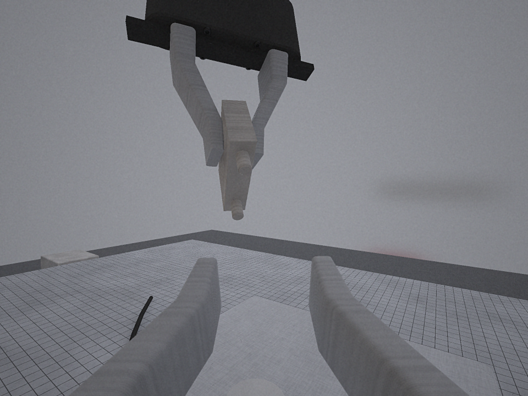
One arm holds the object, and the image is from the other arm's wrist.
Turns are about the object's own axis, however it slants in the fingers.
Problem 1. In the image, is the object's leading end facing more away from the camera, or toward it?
toward
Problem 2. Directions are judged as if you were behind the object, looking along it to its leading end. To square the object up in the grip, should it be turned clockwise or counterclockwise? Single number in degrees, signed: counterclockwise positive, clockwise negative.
8
